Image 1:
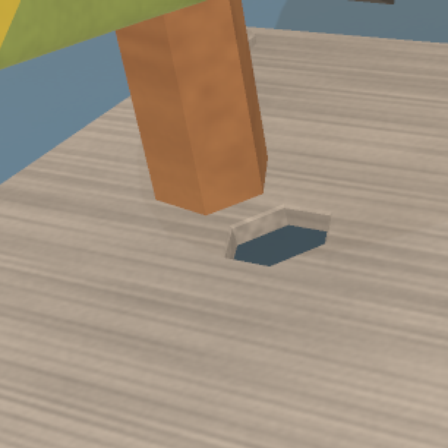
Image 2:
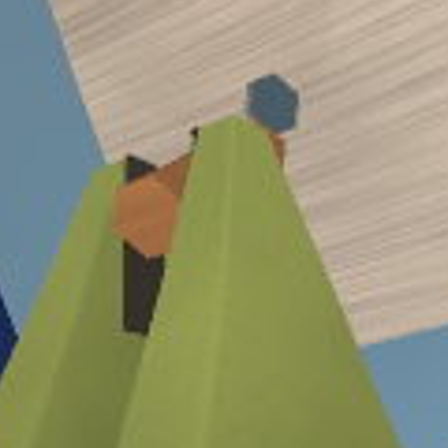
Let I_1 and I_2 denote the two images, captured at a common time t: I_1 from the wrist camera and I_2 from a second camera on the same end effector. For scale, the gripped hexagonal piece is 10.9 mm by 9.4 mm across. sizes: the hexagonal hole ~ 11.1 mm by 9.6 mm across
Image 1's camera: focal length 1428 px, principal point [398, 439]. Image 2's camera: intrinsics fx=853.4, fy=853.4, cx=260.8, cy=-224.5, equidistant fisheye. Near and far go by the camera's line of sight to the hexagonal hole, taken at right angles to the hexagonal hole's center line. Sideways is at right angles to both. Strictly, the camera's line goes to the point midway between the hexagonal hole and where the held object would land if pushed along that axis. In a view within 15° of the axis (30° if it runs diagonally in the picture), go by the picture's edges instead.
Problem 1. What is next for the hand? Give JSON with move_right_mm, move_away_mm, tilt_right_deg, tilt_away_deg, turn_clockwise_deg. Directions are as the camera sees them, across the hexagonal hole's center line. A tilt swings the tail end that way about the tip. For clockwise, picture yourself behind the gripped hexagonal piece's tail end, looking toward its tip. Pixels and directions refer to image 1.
{"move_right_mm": 4.3, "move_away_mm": 4.4, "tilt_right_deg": -4, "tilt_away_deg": 9, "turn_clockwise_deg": 1}
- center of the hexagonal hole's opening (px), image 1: [277, 234]
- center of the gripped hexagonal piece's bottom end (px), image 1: [212, 178]
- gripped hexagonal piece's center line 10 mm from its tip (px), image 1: [192, 78]
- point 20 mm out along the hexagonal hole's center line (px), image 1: [224, 33]
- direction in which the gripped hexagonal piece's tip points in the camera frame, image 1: [0.08, 0.70, 0.71]
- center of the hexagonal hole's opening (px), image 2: [270, 105]
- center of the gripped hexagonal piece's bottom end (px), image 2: [255, 153]
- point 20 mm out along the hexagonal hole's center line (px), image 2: [199, 130]
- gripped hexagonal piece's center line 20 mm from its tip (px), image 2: [199, 188]
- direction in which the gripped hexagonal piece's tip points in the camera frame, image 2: [0.36, 0.17, 0.92]
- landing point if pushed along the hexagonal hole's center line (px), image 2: [284, 140]
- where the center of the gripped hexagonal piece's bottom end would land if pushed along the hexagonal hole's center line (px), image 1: [238, 268]
